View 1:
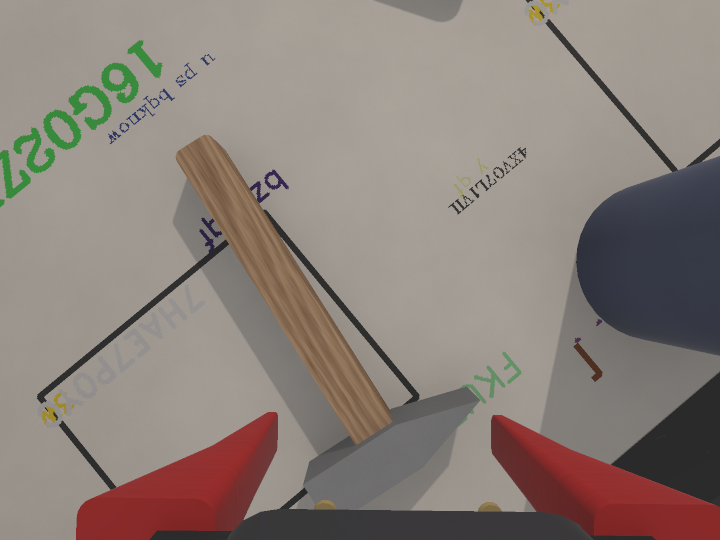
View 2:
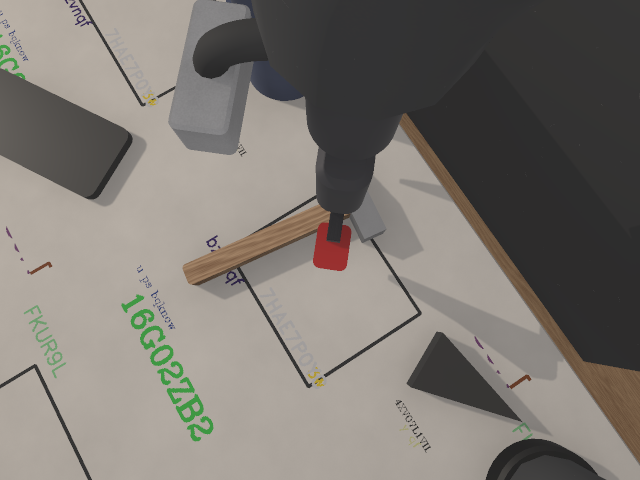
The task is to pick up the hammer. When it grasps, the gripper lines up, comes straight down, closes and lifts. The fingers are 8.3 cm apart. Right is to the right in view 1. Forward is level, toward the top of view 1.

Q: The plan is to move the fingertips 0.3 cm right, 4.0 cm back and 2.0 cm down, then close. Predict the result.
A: It slips out as the fingers close.

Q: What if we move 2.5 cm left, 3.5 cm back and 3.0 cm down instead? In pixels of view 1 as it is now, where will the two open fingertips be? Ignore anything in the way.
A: [238, 482] and [416, 485]

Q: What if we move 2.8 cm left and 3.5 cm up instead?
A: [159, 476] and [436, 480]

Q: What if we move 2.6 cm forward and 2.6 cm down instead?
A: [290, 351] and [471, 353]

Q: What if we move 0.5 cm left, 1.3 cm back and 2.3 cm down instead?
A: [276, 439] and [461, 442]

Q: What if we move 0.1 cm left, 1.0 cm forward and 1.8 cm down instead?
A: [284, 392] and [474, 395]
